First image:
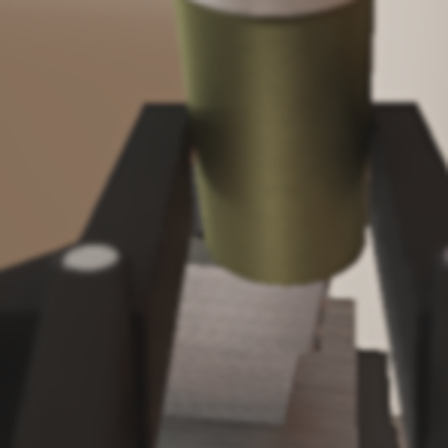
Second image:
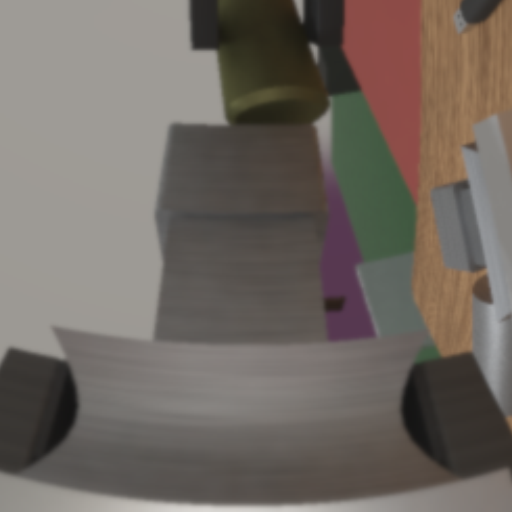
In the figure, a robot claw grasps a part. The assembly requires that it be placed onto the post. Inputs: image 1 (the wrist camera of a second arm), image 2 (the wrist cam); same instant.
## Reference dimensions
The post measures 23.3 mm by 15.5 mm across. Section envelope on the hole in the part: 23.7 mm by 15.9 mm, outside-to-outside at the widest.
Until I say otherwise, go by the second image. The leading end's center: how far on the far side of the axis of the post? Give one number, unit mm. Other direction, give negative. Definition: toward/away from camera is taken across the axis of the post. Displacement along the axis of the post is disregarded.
8.4

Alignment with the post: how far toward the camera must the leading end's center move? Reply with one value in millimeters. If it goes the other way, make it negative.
8.4

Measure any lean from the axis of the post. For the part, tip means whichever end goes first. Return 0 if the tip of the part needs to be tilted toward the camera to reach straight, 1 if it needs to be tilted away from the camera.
0

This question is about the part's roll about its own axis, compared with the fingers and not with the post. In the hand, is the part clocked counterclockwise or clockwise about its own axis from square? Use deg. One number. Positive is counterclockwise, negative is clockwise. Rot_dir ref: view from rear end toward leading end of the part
0

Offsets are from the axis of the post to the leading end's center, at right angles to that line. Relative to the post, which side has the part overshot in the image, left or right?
Left

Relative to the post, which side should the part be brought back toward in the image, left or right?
Right
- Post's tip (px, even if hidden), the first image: (286, 246)
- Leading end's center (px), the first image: (234, 201)
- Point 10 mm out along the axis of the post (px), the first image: (288, 282)
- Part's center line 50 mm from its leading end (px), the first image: (216, 361)
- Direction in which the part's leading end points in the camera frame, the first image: [0.10, -0.70, -0.71]
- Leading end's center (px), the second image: (242, 158)
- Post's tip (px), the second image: (279, 117)
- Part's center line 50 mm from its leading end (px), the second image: (240, 362)
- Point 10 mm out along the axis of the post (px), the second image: (288, 150)
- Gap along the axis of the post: 3.1 mm
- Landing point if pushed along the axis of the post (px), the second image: (240, 148)
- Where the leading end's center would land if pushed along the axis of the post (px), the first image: (233, 189)
